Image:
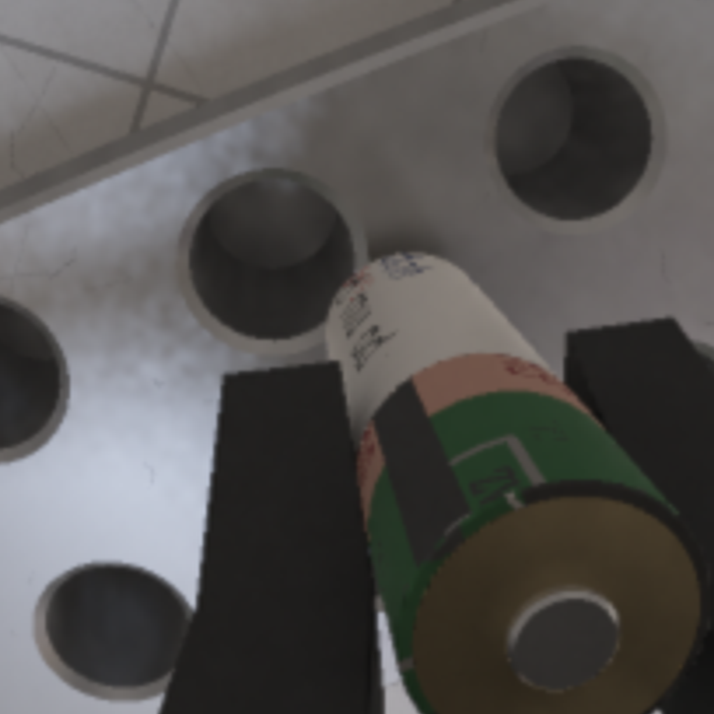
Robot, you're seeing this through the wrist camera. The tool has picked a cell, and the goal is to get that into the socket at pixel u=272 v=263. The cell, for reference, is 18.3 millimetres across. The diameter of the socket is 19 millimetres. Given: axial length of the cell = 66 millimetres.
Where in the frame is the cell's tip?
(408, 334)
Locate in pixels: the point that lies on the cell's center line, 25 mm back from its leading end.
(445, 406)
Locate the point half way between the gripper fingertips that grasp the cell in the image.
(456, 408)
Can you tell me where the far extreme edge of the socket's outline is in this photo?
(290, 341)
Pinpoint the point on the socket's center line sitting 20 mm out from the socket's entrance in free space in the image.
(272, 312)
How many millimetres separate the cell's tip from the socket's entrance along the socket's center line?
Unclear when looking along the axis: about 0 to 12 mm. A side view would settle it.
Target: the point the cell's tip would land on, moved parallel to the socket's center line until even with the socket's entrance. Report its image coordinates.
(402, 319)
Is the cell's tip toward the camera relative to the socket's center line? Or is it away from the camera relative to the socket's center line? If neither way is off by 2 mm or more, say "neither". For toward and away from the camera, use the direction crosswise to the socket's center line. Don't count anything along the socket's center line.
away
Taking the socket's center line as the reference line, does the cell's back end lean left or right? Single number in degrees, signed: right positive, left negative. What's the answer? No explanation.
1
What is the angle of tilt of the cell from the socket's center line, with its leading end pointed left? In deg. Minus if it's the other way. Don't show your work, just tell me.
1
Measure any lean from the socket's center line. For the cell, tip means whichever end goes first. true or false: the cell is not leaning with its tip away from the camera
false
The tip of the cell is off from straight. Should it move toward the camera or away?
toward
